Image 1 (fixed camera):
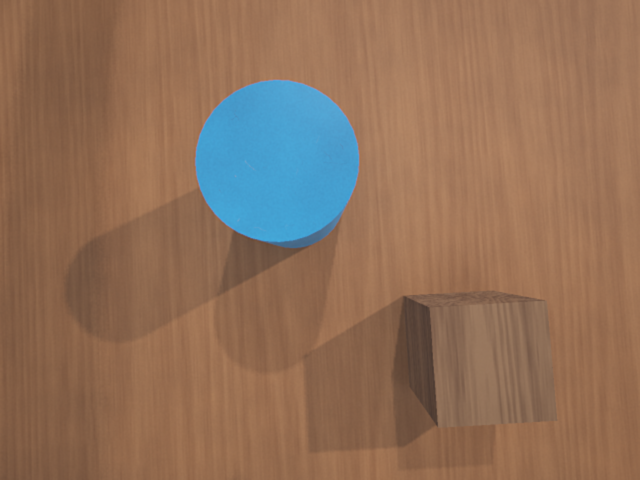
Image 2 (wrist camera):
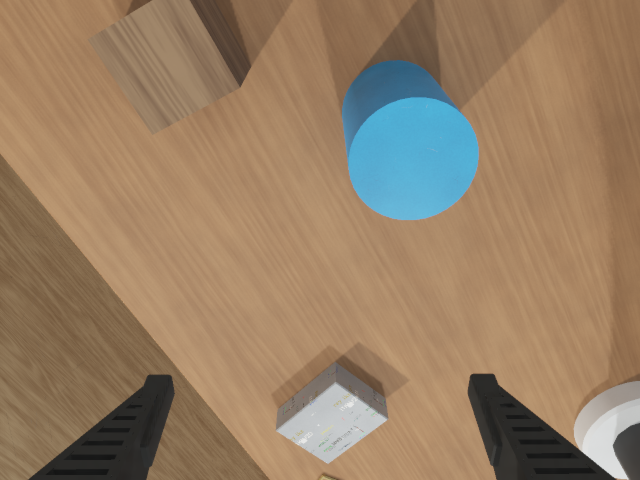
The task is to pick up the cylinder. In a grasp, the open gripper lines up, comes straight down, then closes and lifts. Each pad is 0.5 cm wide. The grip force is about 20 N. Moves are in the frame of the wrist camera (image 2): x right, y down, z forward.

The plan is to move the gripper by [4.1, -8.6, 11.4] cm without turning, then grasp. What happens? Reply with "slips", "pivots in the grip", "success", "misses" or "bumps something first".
success
